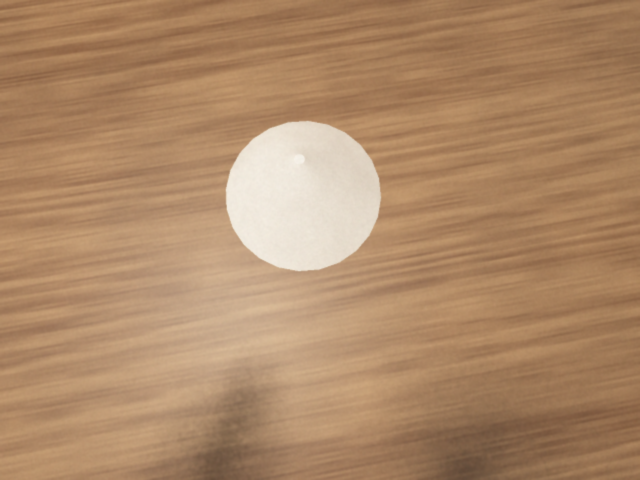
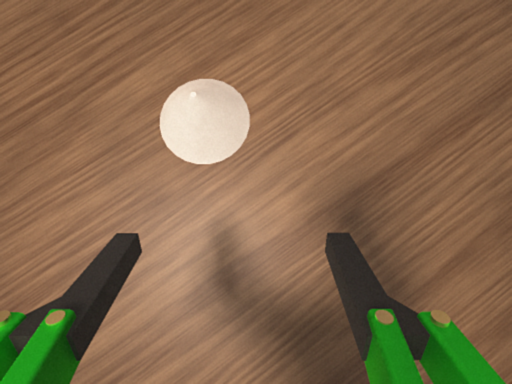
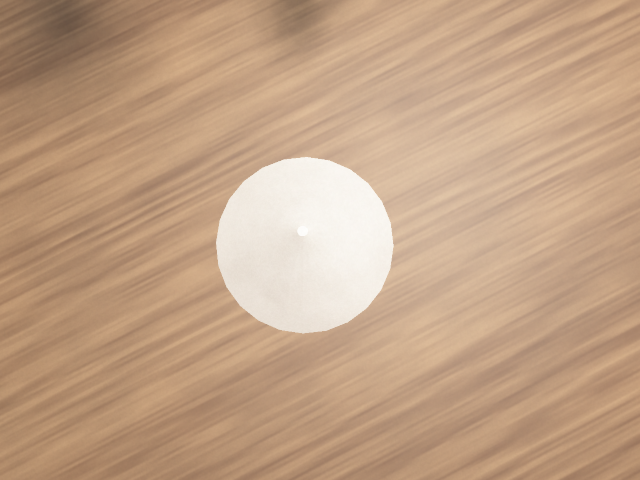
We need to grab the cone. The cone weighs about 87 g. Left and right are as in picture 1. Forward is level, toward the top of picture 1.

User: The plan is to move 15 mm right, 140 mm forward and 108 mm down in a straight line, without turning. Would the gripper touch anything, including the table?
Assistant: No
